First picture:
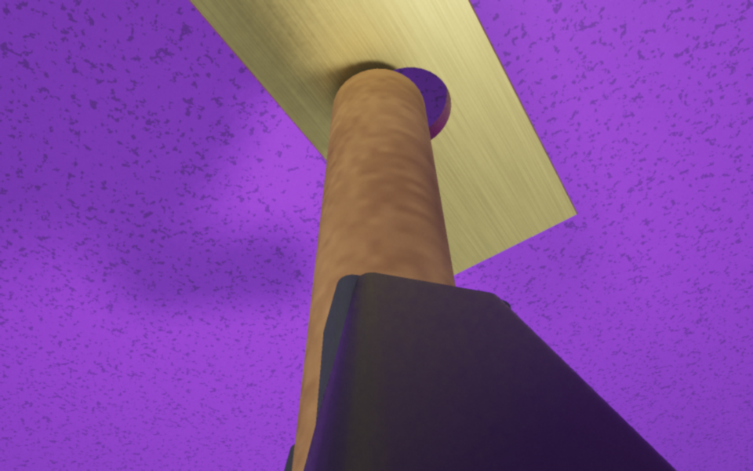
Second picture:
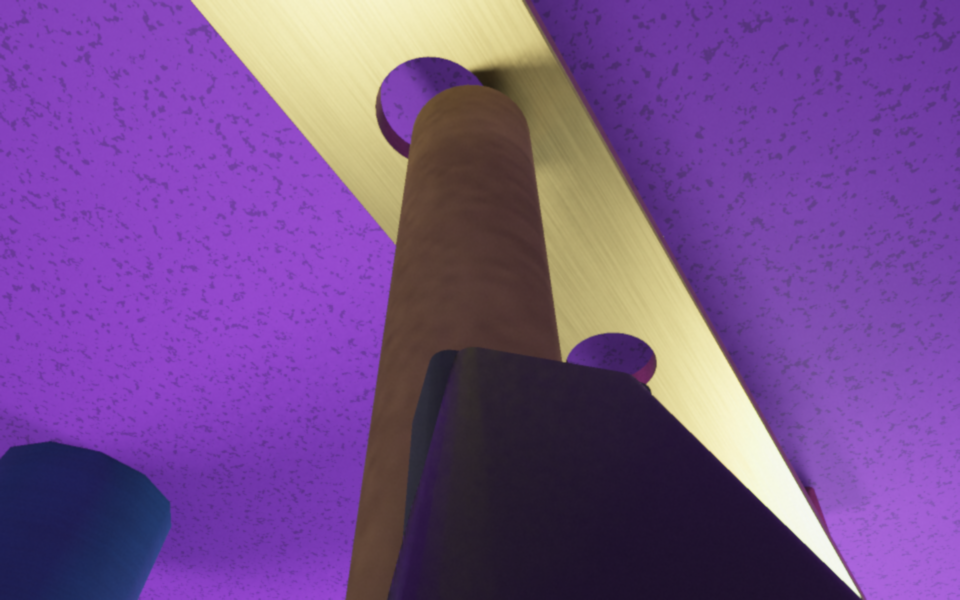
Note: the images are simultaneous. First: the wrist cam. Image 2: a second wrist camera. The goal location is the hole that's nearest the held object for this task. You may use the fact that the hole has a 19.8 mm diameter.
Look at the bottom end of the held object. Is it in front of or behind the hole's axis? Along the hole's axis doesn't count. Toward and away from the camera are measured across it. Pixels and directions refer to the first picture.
in front
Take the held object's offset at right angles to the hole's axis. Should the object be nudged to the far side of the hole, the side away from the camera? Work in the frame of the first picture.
Yes
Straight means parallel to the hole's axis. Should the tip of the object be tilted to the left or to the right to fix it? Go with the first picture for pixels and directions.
The tip should be tilted to the left.
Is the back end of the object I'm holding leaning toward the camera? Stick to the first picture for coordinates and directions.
Yes.
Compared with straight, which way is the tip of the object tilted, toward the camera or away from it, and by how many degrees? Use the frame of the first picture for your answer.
Away from the camera, 1.6°
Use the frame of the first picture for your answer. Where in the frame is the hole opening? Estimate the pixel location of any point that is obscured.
(407, 110)
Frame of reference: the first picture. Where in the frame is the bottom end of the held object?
(378, 109)
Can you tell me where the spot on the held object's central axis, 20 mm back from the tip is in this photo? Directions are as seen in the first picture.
(380, 159)
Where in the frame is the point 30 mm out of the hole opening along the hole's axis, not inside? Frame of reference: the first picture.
(429, 188)
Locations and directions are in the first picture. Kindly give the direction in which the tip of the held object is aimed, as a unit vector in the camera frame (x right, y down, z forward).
[-0.01, -0.64, 0.77]
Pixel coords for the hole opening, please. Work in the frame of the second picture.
(433, 114)
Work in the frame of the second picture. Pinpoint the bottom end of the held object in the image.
(470, 136)
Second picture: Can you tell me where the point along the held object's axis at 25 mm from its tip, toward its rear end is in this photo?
(470, 218)
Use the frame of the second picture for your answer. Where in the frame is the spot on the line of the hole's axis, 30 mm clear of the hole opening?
(406, 208)
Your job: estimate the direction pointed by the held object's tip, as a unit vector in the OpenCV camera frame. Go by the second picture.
[-0.01, -0.64, 0.77]
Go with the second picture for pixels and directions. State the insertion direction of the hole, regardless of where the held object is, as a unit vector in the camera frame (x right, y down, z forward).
[0.07, -0.63, 0.77]
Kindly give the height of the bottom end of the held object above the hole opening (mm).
3
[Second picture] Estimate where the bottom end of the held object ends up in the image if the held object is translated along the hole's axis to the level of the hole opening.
(472, 127)
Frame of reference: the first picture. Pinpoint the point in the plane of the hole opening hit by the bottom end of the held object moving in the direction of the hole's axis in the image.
(377, 102)
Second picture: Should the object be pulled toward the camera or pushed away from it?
pulled
